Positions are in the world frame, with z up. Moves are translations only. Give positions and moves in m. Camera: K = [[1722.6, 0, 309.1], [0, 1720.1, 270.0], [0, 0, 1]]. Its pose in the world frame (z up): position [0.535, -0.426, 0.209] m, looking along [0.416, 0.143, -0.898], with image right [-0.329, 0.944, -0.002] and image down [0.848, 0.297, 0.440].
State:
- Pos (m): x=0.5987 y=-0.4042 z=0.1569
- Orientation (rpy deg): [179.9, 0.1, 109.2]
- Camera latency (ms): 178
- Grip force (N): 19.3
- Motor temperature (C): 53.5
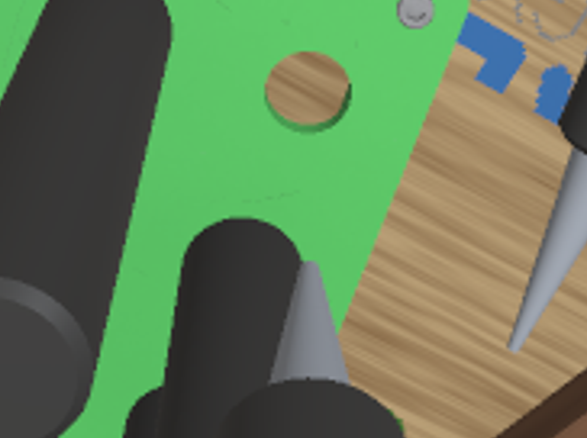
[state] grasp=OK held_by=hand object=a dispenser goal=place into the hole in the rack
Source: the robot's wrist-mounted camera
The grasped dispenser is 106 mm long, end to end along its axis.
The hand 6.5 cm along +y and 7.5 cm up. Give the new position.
x=0.5987 y=-0.3392 z=0.2319
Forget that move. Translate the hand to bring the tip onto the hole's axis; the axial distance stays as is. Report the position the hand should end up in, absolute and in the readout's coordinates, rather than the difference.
x=0.5989 y=-0.4044 z=0.1569
